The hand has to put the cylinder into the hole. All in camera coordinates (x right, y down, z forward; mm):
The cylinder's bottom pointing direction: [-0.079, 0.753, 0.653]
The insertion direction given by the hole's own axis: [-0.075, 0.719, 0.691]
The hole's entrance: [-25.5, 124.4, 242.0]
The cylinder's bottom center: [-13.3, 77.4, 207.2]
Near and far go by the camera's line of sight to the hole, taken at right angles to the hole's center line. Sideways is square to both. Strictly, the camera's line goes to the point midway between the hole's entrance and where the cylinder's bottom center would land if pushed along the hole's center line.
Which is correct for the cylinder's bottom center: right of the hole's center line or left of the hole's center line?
Right

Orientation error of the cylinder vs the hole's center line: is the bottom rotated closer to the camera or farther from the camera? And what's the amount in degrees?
3 degrees closer

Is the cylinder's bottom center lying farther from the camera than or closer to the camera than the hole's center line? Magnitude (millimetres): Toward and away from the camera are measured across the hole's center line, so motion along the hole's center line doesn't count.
7 mm farther
